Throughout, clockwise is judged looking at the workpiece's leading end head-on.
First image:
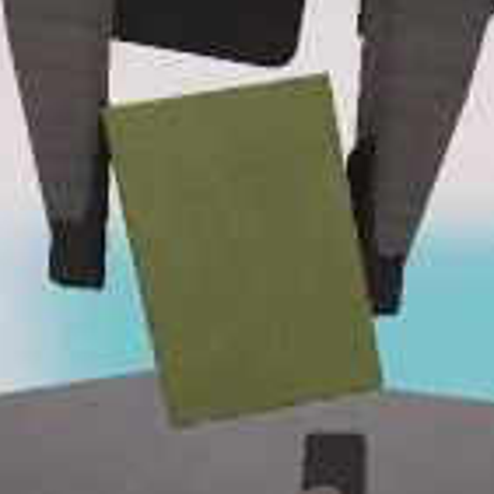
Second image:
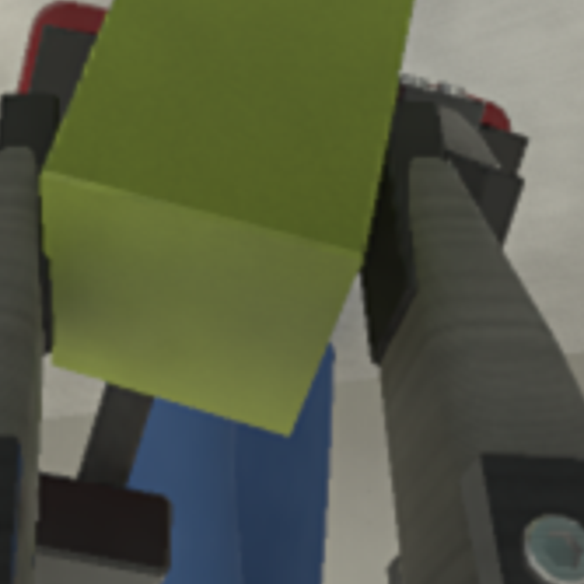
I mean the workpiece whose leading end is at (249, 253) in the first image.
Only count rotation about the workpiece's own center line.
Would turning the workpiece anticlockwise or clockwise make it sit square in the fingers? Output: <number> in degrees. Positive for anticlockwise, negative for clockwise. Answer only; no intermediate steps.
-15.8
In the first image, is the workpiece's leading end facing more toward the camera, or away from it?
toward
